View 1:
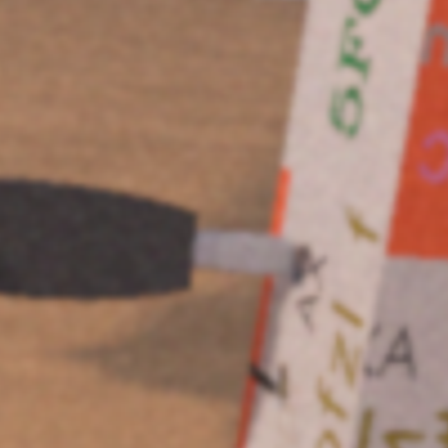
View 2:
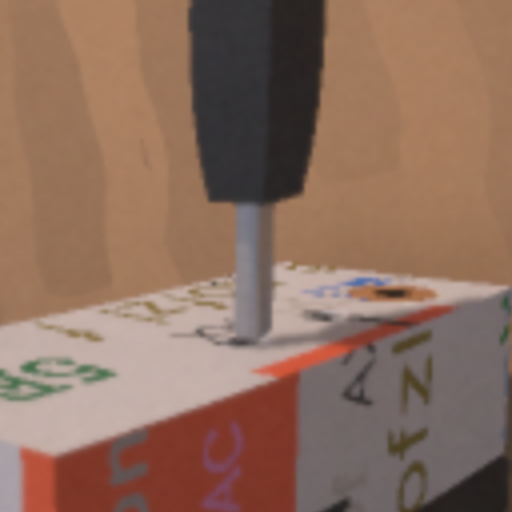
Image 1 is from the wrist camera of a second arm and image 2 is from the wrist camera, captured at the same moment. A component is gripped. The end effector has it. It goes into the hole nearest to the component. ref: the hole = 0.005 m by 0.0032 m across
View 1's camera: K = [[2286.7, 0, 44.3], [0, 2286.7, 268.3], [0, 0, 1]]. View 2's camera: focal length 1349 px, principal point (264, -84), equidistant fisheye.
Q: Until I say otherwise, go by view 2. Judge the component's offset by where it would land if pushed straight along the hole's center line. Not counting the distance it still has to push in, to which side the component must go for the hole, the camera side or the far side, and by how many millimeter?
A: To the far side, 1 mm.
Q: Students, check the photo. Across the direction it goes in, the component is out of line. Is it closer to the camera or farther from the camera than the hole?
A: Closer
